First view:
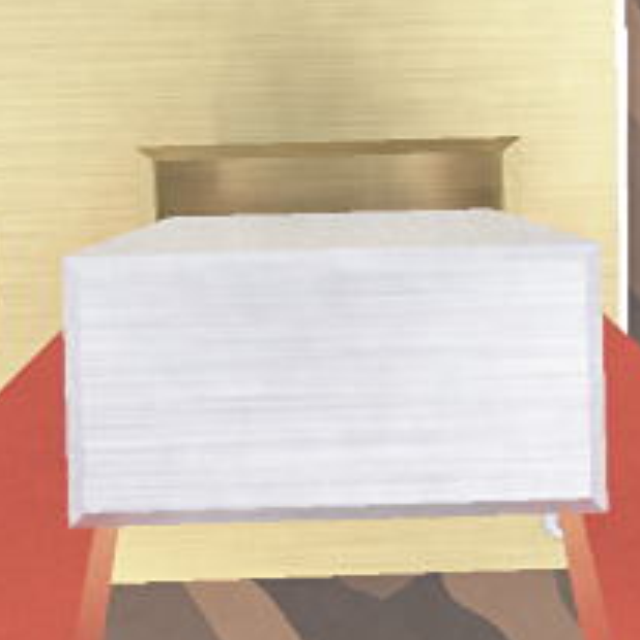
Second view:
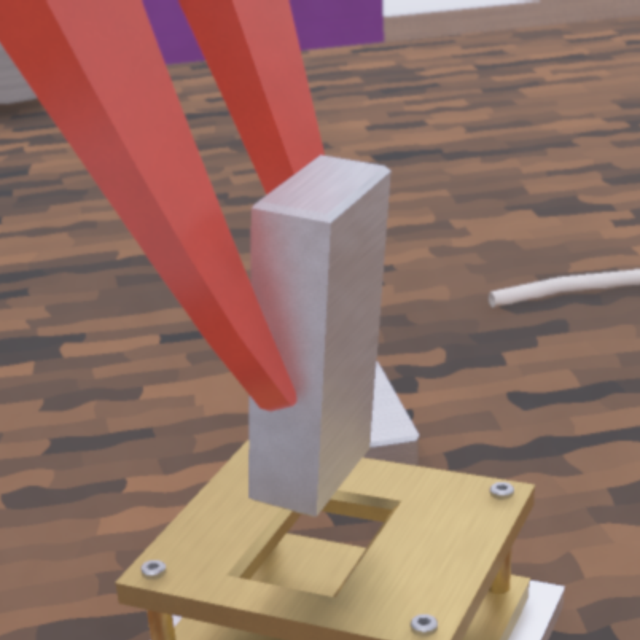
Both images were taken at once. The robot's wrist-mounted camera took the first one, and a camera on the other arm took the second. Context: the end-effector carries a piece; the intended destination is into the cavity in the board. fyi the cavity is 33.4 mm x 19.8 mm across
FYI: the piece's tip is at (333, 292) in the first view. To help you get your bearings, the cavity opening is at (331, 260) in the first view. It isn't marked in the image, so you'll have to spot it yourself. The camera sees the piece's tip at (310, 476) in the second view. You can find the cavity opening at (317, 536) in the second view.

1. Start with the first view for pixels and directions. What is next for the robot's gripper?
Tilt the piece's back end 6° down in the image, pivoting on its tip. Then push it straight in.
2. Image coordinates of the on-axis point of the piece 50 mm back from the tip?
(334, 367)
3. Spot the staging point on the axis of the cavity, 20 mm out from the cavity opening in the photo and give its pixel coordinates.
(333, 299)
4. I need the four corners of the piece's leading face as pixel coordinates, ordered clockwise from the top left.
(182, 227), (479, 219), (482, 357), (186, 366)
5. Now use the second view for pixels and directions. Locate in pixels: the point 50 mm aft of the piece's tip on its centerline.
(321, 228)
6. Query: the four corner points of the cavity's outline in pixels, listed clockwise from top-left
(305, 488), (392, 503), (331, 591), (236, 572)
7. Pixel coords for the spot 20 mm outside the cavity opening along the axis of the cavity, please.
(311, 449)
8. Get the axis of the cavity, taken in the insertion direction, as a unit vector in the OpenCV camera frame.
[0.07, 0.83, 0.56]
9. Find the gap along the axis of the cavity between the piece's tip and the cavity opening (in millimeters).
13.8 mm
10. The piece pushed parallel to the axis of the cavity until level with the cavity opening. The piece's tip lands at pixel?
(314, 536)
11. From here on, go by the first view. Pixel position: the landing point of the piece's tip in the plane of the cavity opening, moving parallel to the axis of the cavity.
(331, 266)
